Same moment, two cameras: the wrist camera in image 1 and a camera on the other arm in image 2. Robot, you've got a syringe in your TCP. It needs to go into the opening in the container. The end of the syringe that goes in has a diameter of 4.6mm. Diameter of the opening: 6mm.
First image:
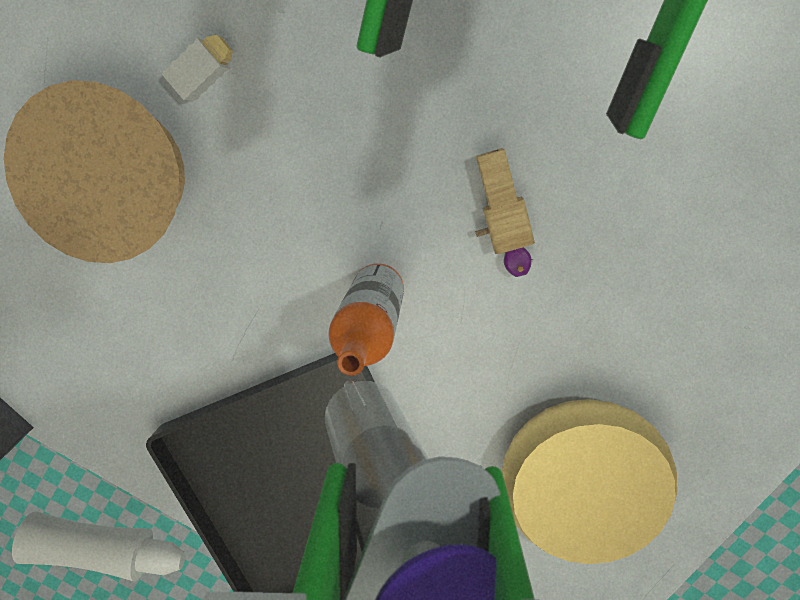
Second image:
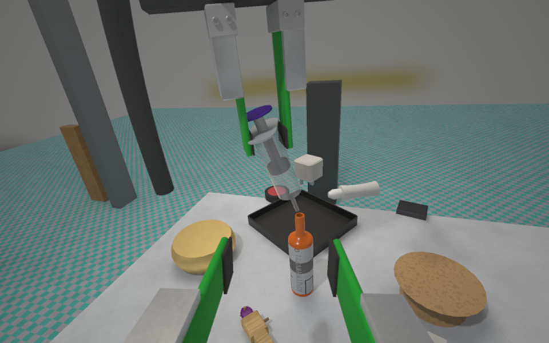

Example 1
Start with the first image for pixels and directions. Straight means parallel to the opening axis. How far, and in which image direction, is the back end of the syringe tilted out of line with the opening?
16° to the right
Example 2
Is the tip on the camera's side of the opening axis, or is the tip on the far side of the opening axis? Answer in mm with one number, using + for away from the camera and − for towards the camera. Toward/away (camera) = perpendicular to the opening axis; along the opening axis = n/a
+7.2
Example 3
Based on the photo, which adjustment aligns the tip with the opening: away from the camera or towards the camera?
Towards
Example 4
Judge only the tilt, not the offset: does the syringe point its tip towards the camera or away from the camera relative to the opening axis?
Away
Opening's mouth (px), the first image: (350, 363)
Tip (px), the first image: (349, 385)
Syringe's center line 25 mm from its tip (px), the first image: (363, 418)
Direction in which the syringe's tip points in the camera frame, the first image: [-0.24, -0.26, 0.93]
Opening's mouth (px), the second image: (299, 215)
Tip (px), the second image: (297, 210)
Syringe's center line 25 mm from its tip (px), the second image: (289, 190)
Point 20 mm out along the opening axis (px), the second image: (299, 197)
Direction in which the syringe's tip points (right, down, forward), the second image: [0.36, 0.81, 0.47]
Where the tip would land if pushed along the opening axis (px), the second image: (297, 210)
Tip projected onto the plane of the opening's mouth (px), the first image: (349, 384)
